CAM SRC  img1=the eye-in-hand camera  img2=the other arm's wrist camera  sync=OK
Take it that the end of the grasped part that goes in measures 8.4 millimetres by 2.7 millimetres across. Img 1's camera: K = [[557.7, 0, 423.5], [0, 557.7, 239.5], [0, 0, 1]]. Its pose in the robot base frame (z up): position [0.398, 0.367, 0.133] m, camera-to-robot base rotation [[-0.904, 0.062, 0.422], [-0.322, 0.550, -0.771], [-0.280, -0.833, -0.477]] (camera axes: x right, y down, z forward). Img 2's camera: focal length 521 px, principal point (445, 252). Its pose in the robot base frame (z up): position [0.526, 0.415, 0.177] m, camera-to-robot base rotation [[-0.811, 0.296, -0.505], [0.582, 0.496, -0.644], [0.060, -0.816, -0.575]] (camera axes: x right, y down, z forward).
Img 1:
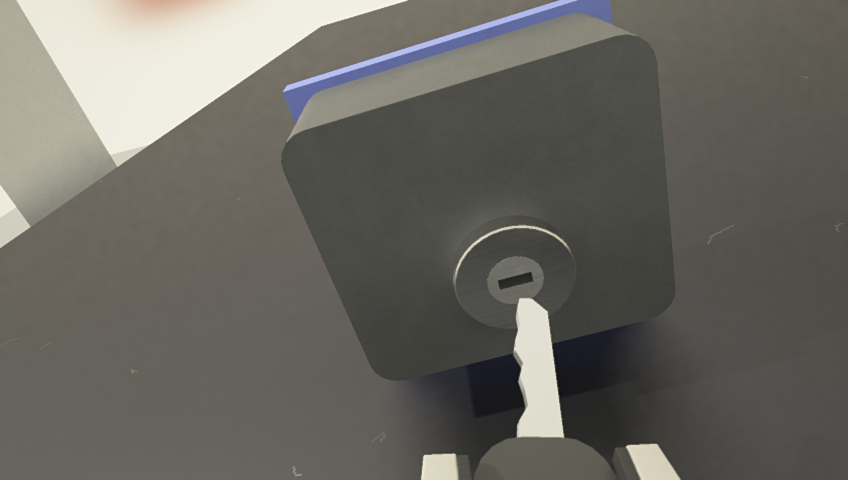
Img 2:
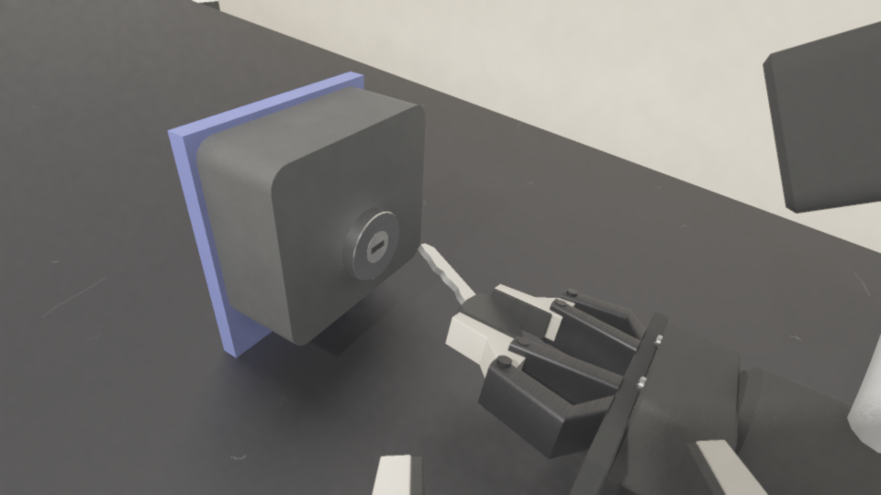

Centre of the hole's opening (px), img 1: (515, 280)
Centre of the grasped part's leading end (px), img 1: (524, 301)
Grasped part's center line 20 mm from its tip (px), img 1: (534, 394)
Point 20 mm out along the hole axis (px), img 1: (532, 330)
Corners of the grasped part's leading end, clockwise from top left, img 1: (519, 298), (531, 298), (529, 304), (517, 304)
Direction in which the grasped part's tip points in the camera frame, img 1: [0.01, -0.82, 0.57]
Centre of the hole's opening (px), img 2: (377, 246)
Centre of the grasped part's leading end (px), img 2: (421, 246)
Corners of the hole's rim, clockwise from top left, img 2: (371, 248), (384, 239), (384, 245), (371, 254)
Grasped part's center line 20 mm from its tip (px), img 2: (454, 283)
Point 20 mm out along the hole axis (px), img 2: (416, 263)
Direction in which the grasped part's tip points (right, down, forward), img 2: [-0.65, -0.72, 0.25]
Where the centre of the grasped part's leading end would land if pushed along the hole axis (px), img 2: (377, 227)
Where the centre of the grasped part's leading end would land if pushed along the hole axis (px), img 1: (506, 249)
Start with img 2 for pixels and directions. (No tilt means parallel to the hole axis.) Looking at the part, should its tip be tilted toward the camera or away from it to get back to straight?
away
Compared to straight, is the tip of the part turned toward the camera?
Yes
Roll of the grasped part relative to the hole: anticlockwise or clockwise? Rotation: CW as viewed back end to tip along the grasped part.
Clockwise
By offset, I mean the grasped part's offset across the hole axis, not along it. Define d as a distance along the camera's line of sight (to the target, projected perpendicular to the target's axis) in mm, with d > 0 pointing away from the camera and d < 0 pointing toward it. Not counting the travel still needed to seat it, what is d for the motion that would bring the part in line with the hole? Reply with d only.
6.4
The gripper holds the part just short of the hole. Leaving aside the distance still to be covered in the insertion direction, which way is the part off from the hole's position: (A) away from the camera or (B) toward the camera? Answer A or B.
B
